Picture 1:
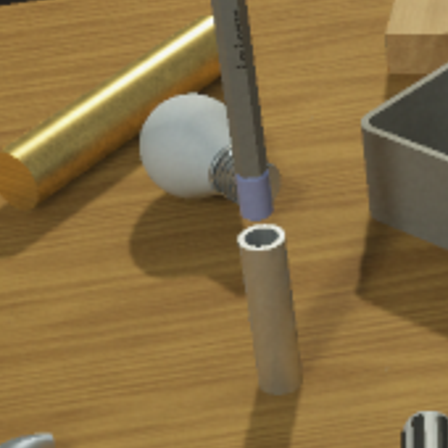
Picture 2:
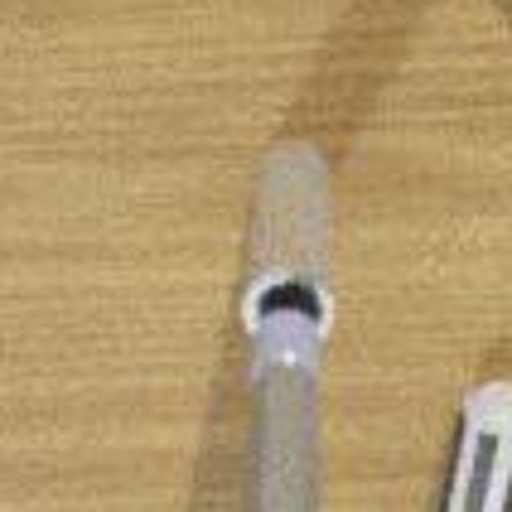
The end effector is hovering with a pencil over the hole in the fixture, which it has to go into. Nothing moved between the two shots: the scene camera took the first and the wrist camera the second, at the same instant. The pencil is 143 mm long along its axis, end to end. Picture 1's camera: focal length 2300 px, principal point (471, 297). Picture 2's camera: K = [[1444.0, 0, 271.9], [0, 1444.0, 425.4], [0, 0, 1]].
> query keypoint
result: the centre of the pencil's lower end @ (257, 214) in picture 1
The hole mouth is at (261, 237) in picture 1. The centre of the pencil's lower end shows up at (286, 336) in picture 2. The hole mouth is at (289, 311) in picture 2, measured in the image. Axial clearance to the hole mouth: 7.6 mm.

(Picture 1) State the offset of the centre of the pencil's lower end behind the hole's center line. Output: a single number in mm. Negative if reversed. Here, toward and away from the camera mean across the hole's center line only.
0.2
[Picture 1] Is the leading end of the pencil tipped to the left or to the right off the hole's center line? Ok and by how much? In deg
0°
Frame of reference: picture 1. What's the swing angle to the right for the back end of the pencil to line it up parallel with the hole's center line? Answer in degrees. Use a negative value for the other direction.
0
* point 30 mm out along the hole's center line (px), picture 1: (249, 144)
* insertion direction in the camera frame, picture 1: [0.06, 0.82, 0.57]
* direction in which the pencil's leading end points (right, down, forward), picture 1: [0.06, 0.82, 0.57]
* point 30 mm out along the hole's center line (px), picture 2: (285, 421)
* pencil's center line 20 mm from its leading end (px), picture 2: (284, 411)
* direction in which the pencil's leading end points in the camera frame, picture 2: [0.02, -0.54, 0.84]
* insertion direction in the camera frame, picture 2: [0.02, -0.54, 0.84]
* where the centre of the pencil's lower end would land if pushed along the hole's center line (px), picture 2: (287, 310)
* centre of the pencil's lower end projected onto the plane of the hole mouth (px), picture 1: (260, 237)
